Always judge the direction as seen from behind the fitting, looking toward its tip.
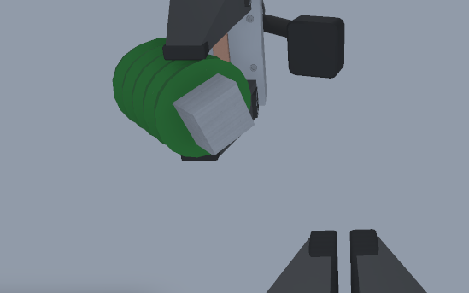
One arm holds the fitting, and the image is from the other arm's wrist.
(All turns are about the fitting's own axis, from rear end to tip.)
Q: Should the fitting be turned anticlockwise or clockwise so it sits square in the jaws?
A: Anticlockwise
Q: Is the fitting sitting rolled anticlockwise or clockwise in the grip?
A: Clockwise
